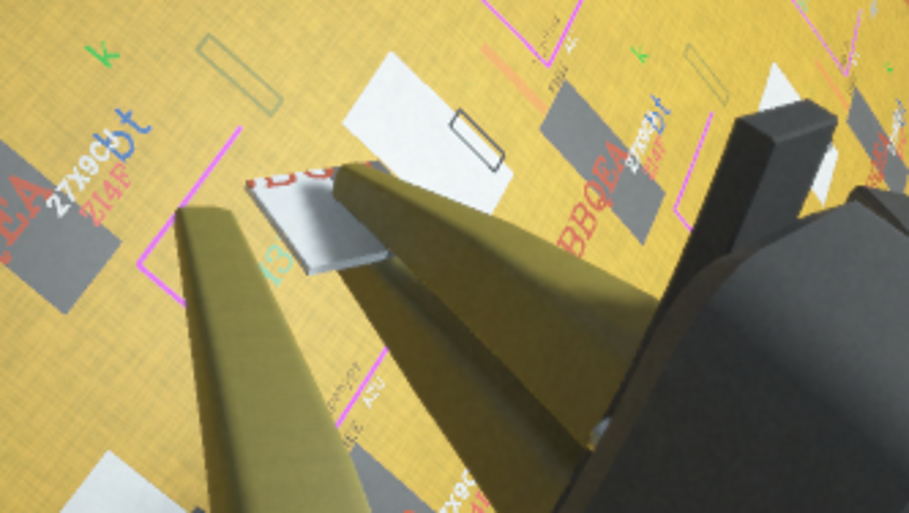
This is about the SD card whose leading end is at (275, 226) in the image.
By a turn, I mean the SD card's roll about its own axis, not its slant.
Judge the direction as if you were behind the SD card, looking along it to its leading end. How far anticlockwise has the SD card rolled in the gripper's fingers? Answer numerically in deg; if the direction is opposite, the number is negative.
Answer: 8
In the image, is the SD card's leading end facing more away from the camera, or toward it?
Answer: Toward
